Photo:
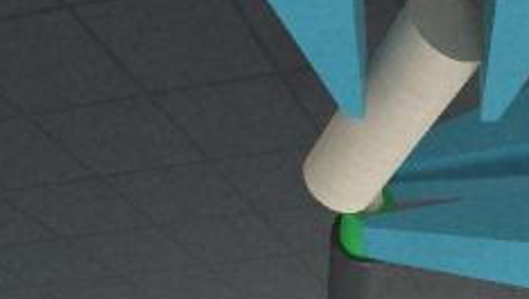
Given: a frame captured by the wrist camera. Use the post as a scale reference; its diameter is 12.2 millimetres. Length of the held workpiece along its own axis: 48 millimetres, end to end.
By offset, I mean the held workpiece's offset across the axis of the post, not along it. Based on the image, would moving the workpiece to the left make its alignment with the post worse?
Yes
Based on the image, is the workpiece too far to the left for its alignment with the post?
Yes
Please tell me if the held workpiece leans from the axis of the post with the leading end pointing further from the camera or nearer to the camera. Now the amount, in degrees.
8° nearer
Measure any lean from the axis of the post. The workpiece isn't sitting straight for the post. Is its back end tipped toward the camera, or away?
Away
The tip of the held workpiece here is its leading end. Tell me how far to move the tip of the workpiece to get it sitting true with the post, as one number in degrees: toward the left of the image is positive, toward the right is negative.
-21°
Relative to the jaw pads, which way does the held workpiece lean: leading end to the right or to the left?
Left
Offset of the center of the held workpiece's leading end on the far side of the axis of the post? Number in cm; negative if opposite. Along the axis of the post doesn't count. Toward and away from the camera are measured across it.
-0.43
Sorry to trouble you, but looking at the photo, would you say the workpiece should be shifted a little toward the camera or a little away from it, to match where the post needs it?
away
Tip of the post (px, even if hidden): (372, 175)
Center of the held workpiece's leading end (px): (338, 180)
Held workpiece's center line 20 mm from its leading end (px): (379, 123)
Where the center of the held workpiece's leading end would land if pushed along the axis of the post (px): (338, 189)
